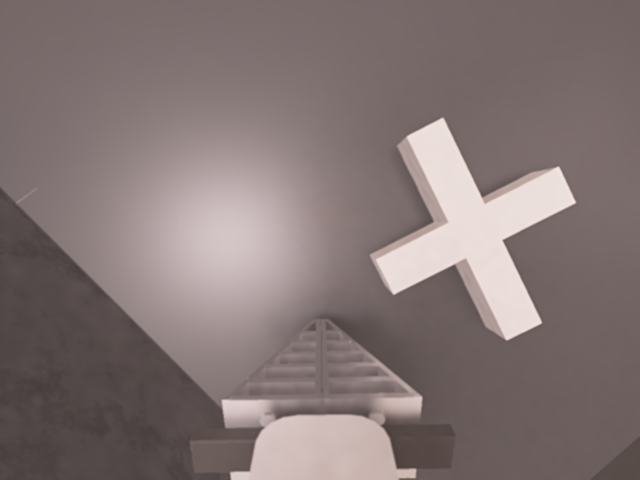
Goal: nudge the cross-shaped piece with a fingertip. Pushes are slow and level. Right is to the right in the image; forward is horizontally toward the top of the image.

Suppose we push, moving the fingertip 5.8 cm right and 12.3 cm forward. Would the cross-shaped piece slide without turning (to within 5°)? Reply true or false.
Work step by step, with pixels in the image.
The push goes from [321, 330] to [437, 87].
In the image, it goes mostly up.
The center of mass is at [466, 230].
The push's line passes left of the center of mass.
Pushing up, left of the center of mass, turns it clockwise.
Answer: false
